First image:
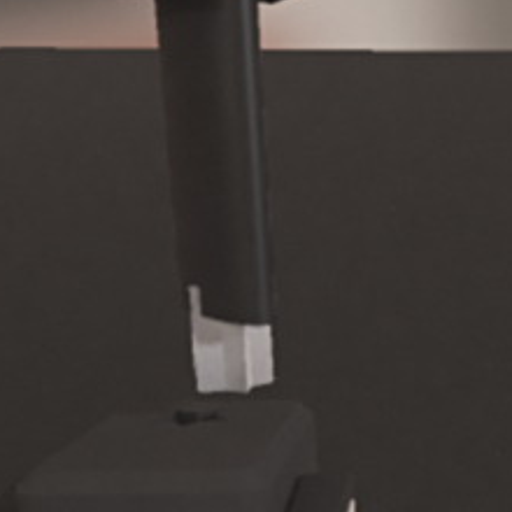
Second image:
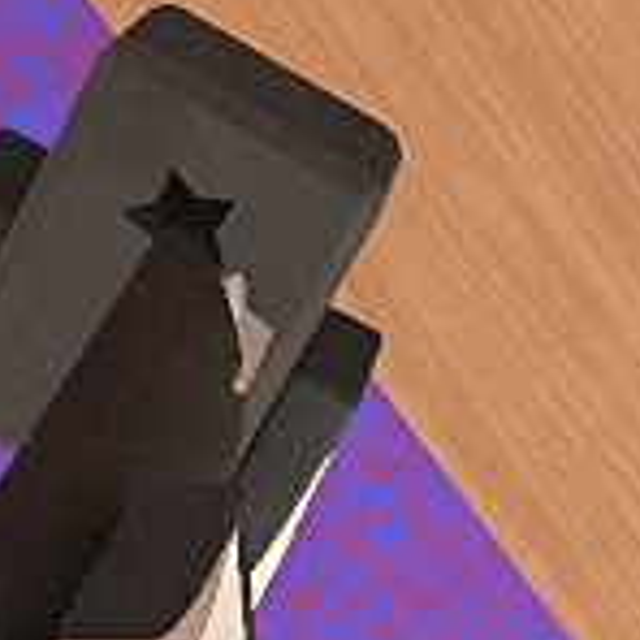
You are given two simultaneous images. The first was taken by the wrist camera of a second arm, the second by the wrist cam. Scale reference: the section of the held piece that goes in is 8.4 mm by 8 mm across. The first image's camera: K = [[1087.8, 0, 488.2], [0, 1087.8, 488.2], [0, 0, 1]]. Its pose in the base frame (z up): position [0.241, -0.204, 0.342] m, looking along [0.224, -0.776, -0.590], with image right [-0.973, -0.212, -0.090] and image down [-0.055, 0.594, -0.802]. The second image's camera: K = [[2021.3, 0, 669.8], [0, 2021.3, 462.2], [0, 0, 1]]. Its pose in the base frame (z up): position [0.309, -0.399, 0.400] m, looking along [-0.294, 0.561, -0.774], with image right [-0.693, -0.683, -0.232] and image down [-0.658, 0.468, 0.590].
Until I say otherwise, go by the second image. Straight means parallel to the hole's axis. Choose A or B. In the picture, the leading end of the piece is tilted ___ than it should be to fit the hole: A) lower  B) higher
B
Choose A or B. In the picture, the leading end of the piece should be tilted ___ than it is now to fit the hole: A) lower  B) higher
A
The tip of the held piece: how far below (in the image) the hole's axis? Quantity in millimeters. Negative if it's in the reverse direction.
5.8
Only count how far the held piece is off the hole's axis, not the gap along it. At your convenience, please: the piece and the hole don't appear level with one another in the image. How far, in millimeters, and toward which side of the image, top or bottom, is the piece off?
Toward the bottom, 5.8 mm
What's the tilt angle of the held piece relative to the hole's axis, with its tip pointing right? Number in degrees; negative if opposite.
1
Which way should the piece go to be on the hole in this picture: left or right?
left
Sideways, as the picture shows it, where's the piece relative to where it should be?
Too far right
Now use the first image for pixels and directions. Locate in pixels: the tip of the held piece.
[231, 384]
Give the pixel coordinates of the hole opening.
[191, 417]
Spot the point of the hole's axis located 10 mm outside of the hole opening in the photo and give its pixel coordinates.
[183, 327]
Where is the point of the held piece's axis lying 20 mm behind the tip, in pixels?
[217, 193]
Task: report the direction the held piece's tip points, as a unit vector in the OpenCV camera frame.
[-0.01, 0.94, 0.34]
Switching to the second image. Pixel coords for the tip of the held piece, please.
[215, 315]
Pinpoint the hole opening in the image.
[181, 224]
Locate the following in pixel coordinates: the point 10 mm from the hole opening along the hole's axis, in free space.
[153, 263]
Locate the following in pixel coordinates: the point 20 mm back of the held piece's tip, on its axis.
[157, 429]
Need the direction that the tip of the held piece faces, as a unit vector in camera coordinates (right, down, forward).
[-0.01, -0.44, 0.90]
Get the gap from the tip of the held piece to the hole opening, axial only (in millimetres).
4.3
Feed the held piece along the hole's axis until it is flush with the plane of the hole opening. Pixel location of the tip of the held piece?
[225, 297]
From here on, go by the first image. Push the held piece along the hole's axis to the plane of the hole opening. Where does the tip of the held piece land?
[234, 423]
